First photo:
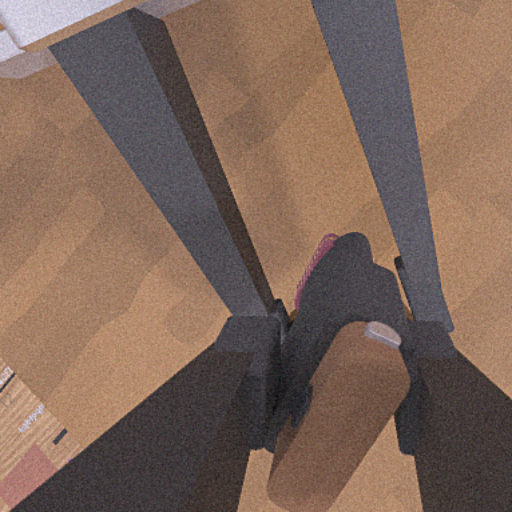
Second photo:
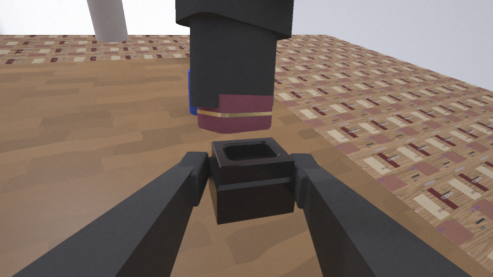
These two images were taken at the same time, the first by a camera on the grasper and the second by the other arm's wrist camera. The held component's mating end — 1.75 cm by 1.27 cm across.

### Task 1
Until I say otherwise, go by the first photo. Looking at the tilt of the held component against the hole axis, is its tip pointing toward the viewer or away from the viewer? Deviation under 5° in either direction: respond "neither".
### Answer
Toward
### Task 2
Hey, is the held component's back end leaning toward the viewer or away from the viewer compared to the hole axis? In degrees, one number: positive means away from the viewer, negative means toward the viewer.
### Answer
10
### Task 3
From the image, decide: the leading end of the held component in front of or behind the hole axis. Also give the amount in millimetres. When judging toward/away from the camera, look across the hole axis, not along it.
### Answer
In front, 22.3 mm
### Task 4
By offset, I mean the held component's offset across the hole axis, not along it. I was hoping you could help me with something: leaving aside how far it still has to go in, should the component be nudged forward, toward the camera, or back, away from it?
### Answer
back
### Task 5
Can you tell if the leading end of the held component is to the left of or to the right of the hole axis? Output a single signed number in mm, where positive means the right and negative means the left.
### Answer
-7.3
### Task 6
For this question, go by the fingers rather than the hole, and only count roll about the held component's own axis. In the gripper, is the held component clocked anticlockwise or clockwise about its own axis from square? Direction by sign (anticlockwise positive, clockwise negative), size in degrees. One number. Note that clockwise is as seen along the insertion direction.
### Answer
-25
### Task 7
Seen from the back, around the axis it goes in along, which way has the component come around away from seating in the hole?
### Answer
Counterclockwise
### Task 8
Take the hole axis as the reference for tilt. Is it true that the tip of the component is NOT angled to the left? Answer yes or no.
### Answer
no
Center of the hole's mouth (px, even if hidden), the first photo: (351, 341)
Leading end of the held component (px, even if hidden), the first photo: (334, 272)
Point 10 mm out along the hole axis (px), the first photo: (350, 354)
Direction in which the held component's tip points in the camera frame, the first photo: [0.02, -0.41, 0.91]
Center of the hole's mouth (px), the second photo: (250, 149)
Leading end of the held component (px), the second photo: (235, 128)
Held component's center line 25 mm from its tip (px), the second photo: (238, 29)
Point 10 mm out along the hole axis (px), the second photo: (251, 125)
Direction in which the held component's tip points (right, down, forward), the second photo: [-0.04, 0.98, 0.19]
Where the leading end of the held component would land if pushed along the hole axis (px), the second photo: (234, 181)
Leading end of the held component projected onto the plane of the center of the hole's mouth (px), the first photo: (338, 258)
